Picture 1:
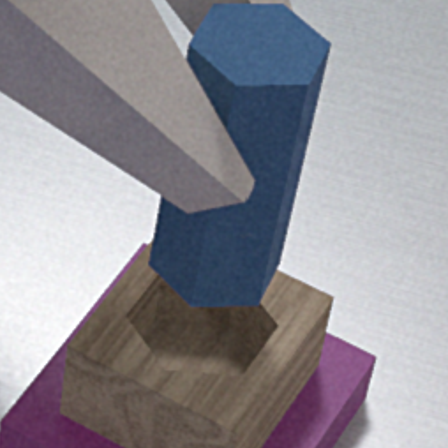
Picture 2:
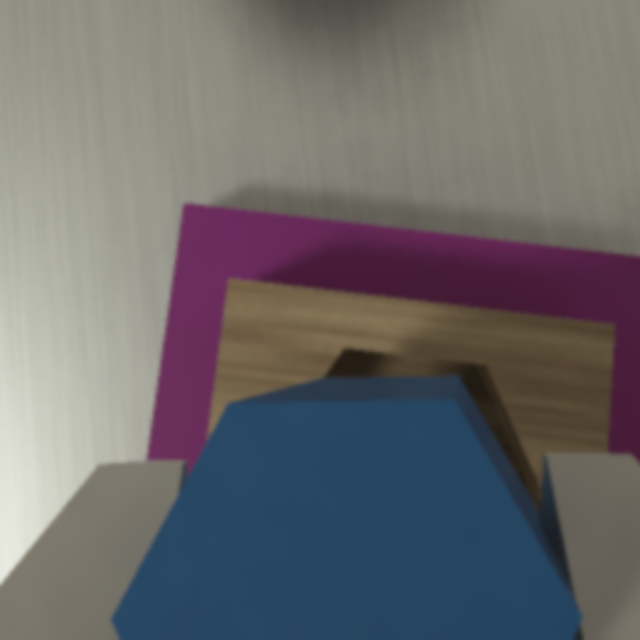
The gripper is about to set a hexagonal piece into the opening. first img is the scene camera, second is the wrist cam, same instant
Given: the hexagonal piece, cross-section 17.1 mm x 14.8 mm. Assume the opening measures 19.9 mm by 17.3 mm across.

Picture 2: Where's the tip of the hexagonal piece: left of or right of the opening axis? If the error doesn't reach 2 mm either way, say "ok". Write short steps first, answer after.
Leading end at [392, 505], opening at [402, 488]
Gap along the axis ≈ 10.4 mm
Pushed straight in, it lands at [389, 486]
Its miss has a component of 12.8 px left
Scale that way ≈ 14.7 px/mm
Offset = 12.8 / 14.7 = 0.9 mm
Final answer: ok
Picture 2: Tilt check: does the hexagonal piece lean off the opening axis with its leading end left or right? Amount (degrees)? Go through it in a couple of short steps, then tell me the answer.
Leading end at [392, 505]
30 mm back along its center line: [357, 585]
If it were straight, that would be at [408, 593]
The difference has a component of 50.0 px left
At about 24.45 px/mm, that's 50.0 / 24.45 = 2.0 mm
Its back end leans asin(2.0 / 30) = 4° that way, so its leading end points right
Final answer: Right, 4 degrees
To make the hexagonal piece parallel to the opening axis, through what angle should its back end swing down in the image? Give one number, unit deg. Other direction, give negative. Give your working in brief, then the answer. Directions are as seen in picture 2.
Leading end at [392, 505]
30 mm back along its center line: [357, 585]
If it were straight, that would be at [408, 593]
The difference has a component of 6.7 px up in the image
At about 26.81 px/mm, that's 6.7 / 26.81 = 0.2 mm
Its back end leans asin(0.2 / 30) = 0° that way
Final answer: 0
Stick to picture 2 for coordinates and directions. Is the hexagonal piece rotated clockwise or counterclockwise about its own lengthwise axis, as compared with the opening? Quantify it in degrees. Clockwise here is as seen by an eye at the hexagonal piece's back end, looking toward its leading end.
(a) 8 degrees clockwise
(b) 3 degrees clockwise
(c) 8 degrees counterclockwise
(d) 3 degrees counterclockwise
c
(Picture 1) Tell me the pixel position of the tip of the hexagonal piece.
[214, 264]
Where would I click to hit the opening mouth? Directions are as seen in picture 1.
[201, 320]
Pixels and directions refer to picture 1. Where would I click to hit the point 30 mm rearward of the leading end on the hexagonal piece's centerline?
[250, 89]
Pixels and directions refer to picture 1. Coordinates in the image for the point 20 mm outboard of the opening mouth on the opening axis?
[219, 217]
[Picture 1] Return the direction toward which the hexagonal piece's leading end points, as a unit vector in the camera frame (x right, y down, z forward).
[-0.03, 0.76, 0.65]
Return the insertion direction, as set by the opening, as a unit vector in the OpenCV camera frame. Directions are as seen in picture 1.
[0.01, 0.73, 0.69]
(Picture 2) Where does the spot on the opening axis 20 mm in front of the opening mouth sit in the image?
[412, 528]
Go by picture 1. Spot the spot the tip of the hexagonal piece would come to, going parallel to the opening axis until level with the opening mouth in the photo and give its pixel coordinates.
[205, 316]
